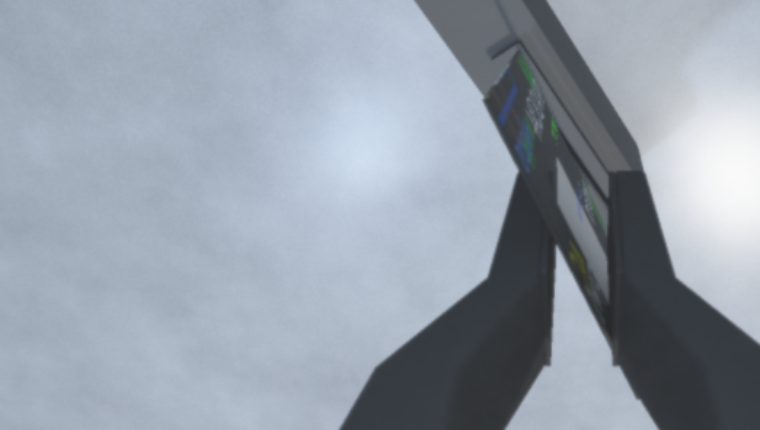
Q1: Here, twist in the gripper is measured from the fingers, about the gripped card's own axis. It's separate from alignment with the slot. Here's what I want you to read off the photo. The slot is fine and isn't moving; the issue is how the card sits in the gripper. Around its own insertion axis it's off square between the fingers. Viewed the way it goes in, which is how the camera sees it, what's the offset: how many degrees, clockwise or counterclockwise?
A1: 25 degrees counterclockwise

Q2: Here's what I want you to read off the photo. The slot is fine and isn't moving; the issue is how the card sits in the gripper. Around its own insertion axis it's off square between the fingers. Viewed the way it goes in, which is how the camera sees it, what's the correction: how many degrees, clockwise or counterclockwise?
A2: 25 degrees clockwise

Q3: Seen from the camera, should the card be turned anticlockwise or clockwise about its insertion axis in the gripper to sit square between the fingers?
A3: Clockwise

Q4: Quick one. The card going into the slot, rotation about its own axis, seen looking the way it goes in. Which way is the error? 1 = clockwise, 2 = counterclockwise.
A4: 1

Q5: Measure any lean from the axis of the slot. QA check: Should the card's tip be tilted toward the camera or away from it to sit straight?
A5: The tip should be tilted 10° toward the camera.

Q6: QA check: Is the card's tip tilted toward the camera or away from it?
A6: The tip is tilted 10° away from the camera.

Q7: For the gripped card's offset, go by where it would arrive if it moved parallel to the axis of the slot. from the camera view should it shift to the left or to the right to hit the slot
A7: to the right

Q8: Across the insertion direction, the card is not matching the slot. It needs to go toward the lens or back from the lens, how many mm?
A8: Back from the lens, 4.1 mm.

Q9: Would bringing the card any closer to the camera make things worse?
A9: Yes

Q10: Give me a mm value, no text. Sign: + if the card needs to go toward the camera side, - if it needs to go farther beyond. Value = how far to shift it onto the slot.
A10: -4.1
